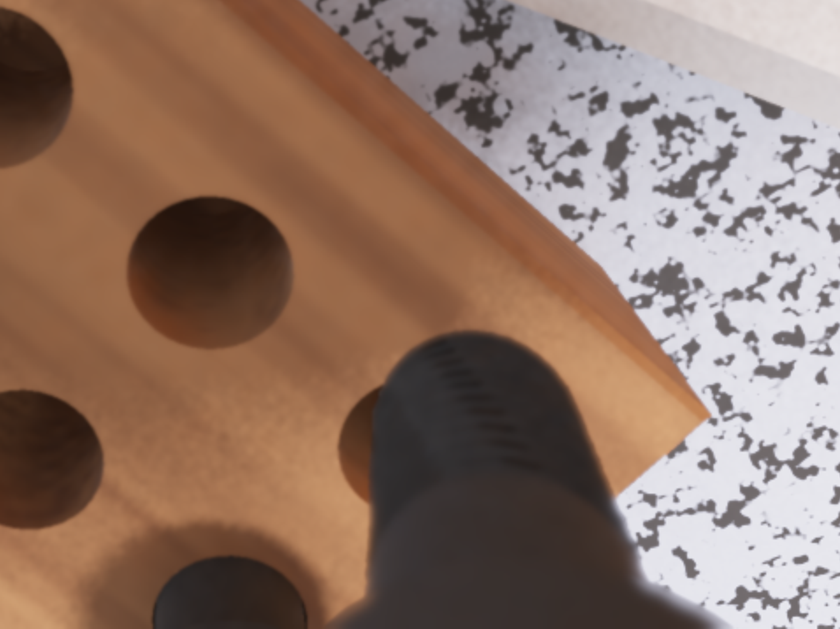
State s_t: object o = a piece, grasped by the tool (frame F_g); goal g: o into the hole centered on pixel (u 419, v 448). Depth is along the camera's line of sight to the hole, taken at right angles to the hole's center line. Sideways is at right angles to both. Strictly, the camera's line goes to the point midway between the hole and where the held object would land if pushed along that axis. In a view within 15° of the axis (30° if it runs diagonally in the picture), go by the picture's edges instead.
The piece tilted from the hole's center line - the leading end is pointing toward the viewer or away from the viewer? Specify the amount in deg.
Away, 14°

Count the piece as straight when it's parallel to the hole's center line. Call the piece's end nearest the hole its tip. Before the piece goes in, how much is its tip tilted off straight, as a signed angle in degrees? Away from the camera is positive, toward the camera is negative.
+14°
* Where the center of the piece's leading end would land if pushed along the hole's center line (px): (422, 292)
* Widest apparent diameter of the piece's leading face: 196 px
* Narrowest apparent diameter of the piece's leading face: 178 px
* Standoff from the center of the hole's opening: 22.1 mm
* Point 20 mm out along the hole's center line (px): (464, 593)
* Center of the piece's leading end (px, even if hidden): (475, 425)

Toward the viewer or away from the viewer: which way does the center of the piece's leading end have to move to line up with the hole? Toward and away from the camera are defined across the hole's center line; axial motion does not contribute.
Away

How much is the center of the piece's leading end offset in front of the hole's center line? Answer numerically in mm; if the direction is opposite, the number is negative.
16.3
